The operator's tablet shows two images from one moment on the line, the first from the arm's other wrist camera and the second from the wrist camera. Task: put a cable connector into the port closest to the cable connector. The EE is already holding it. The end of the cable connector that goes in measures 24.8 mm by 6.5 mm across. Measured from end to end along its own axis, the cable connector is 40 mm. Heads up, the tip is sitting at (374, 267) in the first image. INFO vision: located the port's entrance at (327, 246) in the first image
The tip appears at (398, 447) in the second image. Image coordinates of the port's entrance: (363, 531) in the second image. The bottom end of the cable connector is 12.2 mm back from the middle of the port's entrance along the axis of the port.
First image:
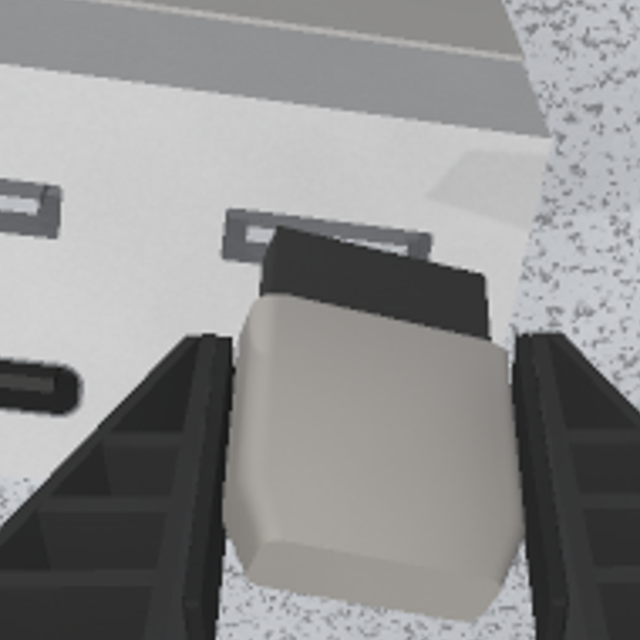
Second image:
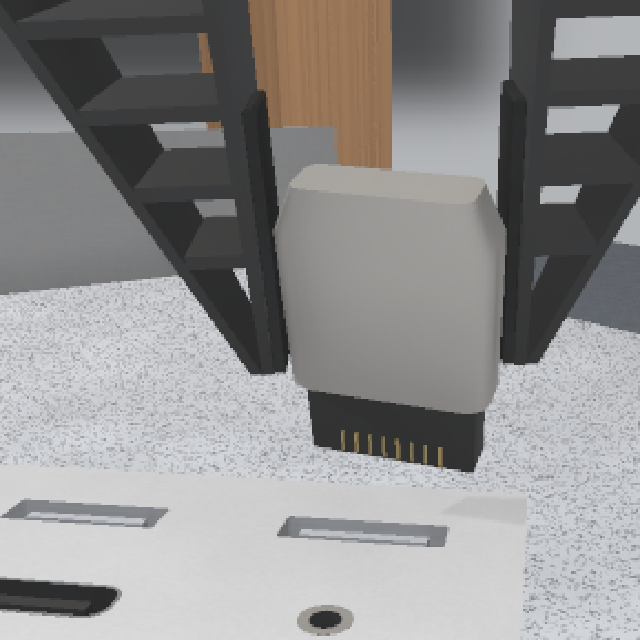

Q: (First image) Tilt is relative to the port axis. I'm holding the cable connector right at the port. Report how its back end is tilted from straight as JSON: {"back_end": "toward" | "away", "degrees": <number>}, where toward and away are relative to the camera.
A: {"back_end": "away", "degrees": 17}
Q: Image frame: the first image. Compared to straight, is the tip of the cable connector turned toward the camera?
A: Yes
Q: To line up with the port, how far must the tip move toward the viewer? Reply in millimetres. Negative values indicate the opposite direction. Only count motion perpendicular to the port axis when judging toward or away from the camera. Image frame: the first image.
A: -3.5
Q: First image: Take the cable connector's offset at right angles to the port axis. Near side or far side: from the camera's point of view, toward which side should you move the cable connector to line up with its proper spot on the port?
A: Far side
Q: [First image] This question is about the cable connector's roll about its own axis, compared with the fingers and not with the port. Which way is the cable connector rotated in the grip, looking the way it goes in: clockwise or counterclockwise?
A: clockwise
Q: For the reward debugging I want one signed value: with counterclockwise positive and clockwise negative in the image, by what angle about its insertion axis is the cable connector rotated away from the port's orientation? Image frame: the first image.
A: -9°
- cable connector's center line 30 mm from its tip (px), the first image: (374, 492)
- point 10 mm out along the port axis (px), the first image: (327, 287)
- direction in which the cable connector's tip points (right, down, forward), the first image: [0.00, -0.68, 0.73]
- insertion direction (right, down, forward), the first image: [-0.03, -0.43, 0.90]
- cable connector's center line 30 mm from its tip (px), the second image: (389, 260)
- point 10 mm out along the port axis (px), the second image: (362, 470)
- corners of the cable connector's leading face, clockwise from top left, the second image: (329, 422), (483, 447), (473, 474), (313, 447)
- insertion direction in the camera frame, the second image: [0.00, 0.90, 0.43]
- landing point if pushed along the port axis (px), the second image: (398, 520)
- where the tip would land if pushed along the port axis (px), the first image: (370, 219)
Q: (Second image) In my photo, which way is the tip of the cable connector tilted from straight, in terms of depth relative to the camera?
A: Away from the camera
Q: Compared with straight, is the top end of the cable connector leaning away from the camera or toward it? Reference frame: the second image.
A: Toward
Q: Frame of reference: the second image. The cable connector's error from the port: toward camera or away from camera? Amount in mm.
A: Away from camera, 3.6 mm.
